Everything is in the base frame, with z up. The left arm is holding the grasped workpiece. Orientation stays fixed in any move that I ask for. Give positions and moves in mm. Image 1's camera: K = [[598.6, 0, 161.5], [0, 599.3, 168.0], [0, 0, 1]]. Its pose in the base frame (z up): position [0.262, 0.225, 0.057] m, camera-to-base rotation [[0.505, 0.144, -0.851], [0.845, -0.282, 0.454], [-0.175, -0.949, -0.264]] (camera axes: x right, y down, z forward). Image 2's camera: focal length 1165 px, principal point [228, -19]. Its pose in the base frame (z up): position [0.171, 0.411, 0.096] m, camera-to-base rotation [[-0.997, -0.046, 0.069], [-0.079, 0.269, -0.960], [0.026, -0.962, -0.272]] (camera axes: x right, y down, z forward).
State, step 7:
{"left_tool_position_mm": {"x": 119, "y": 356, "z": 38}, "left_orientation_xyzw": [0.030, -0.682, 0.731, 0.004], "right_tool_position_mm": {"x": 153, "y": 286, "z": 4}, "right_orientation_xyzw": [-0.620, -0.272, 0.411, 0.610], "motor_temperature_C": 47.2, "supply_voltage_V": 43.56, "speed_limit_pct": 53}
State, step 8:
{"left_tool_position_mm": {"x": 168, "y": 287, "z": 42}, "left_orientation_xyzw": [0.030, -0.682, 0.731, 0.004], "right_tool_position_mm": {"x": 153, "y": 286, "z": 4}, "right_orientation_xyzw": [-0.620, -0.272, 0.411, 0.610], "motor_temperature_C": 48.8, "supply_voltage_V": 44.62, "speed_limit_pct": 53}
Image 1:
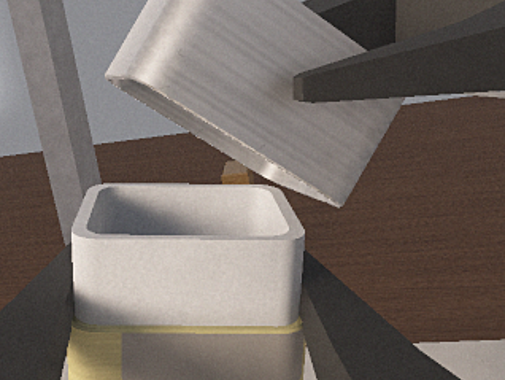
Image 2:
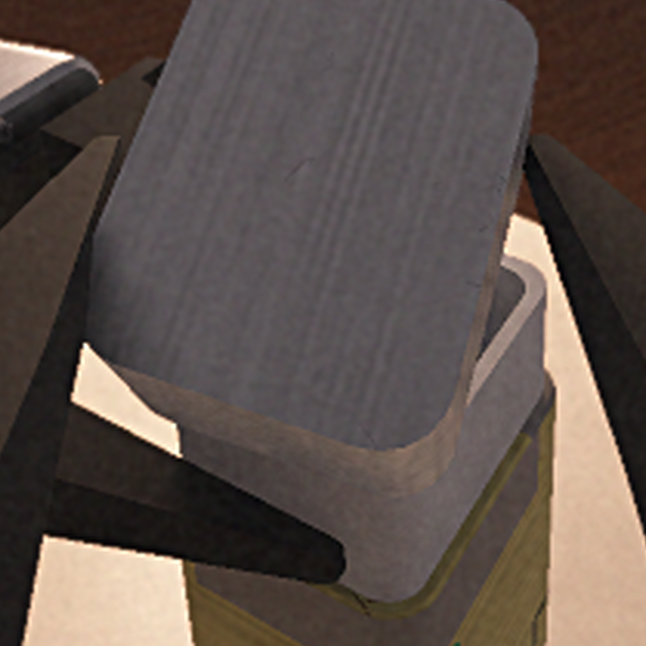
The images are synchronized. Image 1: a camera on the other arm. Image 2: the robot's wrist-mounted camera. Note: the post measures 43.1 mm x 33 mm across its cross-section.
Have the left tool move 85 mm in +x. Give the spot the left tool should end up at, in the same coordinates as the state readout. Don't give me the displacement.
{"x": 253, "y": 287, "z": 42}

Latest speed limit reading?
53%

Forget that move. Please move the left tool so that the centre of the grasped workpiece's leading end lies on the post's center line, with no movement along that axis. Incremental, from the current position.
{"x": -3, "y": -4, "z": 1}
